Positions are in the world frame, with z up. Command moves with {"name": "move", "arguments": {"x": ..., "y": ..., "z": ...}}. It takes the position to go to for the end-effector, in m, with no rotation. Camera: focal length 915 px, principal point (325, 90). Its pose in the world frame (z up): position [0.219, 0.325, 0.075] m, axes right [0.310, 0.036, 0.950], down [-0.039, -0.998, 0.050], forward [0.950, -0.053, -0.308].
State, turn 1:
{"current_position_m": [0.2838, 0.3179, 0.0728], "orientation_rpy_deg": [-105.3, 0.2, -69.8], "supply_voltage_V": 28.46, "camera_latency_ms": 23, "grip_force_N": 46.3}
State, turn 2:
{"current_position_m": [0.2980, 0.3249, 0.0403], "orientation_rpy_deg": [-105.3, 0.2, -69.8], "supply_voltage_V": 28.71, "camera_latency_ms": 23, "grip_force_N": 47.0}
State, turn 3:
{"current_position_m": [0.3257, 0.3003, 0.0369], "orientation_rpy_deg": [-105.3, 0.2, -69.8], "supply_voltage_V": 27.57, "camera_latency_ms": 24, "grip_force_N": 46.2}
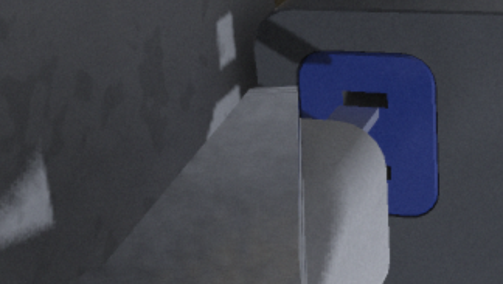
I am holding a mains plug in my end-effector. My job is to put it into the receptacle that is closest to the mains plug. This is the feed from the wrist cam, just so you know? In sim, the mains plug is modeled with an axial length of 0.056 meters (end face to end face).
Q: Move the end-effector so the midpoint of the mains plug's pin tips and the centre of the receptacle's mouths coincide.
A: {"name": "move", "arguments": {"x": 0.3325, "y": 0.3017, "z": 0.0359}}
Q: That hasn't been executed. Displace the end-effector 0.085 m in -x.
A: {"name": "move", "arguments": {"x": 0.2407, "y": 0.3003, "z": 0.0369}}
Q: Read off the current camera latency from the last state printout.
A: 24 ms
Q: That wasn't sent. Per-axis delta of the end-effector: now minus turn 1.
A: [0.0419, -0.0176, -0.0359]
